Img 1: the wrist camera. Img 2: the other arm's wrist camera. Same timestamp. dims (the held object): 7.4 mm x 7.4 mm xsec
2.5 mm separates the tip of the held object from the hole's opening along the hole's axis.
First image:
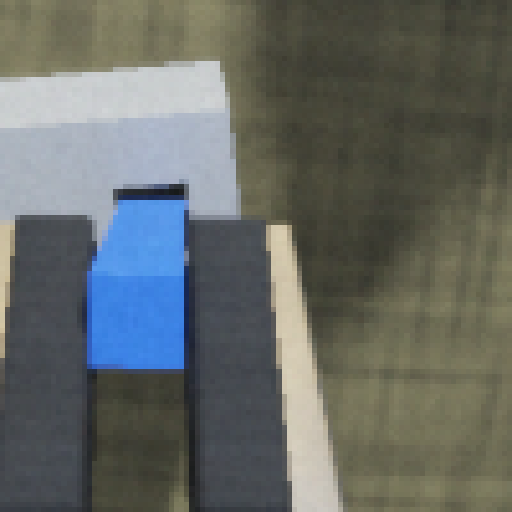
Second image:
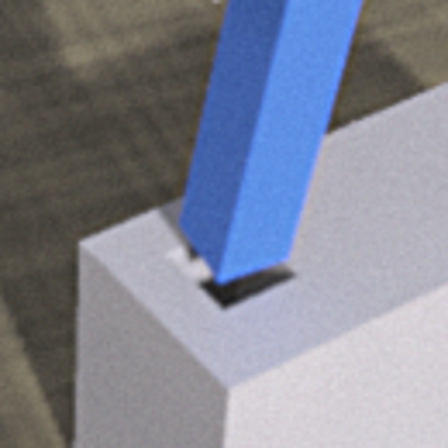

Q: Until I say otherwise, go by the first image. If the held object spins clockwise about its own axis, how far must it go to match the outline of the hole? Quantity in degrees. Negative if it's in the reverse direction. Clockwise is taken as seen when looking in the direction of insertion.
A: -6
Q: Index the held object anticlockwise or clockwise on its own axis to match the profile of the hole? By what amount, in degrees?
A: 6° anticlockwise
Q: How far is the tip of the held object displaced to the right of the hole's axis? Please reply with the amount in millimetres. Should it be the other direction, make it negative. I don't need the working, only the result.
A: 0.0
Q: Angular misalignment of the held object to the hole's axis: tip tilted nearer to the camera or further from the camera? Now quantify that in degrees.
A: 10° further
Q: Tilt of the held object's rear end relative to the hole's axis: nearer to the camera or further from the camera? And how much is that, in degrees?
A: 10° nearer
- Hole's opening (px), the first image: (152,222)
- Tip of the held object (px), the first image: (152,231)
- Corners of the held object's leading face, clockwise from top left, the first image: (120,199), (185,200), (184,264), (119,263)
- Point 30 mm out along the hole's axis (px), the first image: (150,312)
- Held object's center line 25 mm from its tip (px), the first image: (146,265)
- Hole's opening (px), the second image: (233,264)
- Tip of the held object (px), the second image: (233,241)
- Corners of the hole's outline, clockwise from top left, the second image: (169,255), (242,222), (298,273), (224,308)
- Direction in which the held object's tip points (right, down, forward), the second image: [-0.13, 0.64, 0.76]
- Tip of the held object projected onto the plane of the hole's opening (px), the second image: (231,262)
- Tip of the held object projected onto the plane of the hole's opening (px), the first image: (152,225)
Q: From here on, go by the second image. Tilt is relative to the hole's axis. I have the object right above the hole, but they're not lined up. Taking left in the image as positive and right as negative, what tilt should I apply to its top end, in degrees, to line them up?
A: 6°
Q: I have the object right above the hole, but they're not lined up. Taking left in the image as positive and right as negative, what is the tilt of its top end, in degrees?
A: -6°
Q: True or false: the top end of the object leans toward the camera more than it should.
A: True
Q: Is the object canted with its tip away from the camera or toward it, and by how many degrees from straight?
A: Tip away from the camera, 7°
